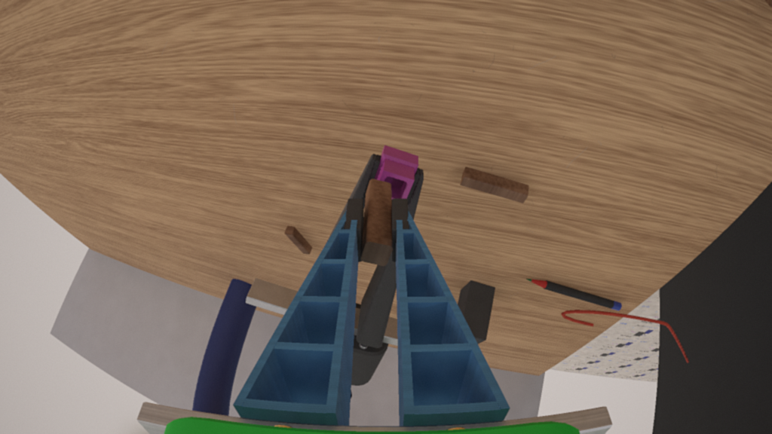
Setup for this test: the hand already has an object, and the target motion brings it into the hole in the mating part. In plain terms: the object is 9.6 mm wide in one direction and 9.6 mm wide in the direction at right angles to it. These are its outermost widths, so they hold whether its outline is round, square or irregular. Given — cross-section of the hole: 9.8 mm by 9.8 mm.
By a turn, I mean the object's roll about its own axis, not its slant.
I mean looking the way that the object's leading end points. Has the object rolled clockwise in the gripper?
yes
